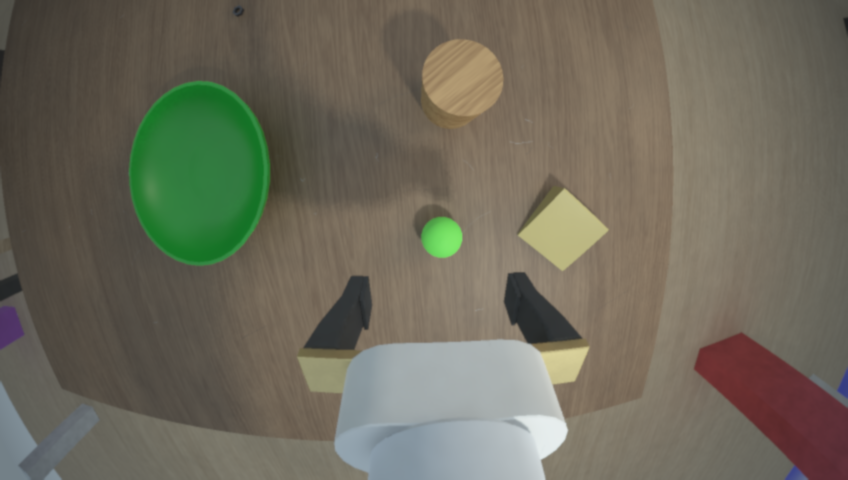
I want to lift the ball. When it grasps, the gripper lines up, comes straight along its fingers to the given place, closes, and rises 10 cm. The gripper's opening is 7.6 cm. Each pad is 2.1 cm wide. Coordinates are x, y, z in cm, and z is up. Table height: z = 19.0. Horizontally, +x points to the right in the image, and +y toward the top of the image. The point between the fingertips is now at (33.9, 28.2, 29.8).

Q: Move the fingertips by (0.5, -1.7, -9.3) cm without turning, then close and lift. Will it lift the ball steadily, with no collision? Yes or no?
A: No

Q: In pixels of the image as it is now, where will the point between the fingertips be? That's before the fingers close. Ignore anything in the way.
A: (438, 266)

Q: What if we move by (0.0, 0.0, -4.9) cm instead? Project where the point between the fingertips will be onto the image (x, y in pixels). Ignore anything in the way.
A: (434, 263)

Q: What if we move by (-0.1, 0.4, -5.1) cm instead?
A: (432, 256)

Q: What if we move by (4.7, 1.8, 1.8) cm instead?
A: (532, 267)

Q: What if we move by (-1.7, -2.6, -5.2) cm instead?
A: (410, 296)
